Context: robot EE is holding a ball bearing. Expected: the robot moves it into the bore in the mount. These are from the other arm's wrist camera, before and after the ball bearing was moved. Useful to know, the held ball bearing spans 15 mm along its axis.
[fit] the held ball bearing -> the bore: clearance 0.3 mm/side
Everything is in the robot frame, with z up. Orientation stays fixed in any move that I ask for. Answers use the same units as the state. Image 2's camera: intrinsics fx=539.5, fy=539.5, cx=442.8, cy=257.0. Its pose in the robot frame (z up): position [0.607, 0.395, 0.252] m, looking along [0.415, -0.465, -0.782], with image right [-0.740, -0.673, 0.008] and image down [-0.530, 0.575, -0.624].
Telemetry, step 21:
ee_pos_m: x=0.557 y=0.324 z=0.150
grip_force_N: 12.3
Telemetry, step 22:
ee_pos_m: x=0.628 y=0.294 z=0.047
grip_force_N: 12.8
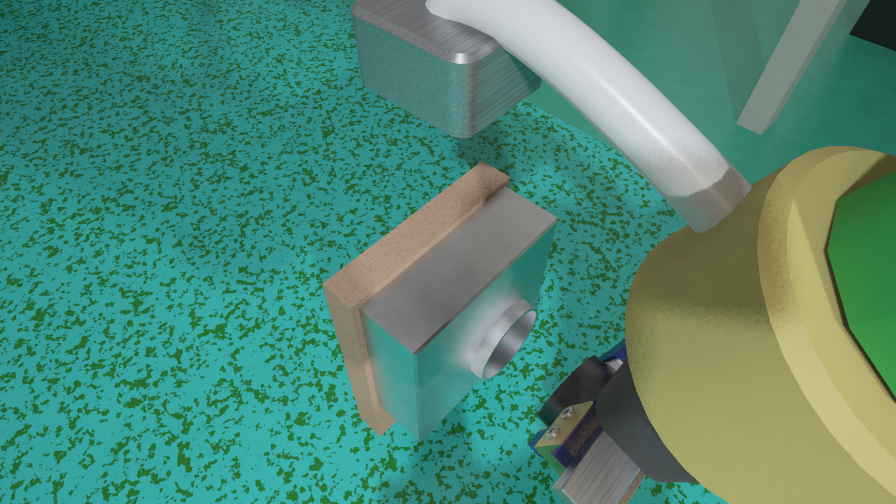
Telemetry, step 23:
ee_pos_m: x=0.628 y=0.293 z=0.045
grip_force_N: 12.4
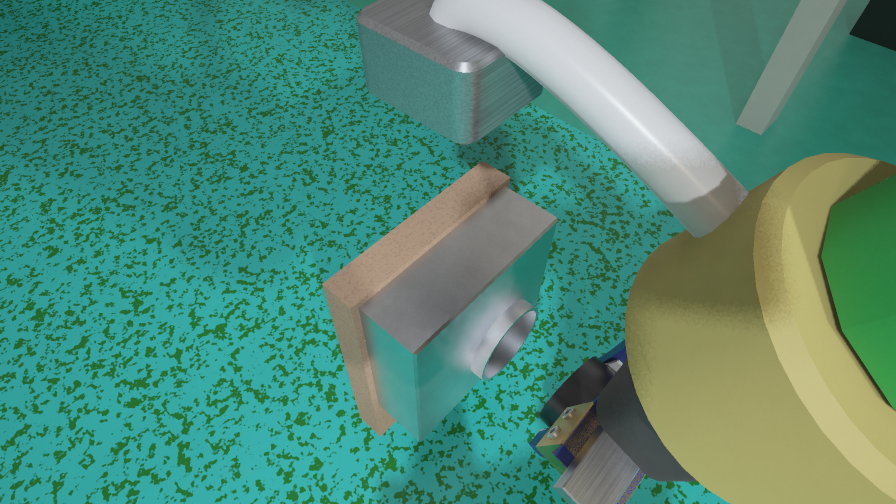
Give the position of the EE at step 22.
x=0.628 y=0.294 z=0.047
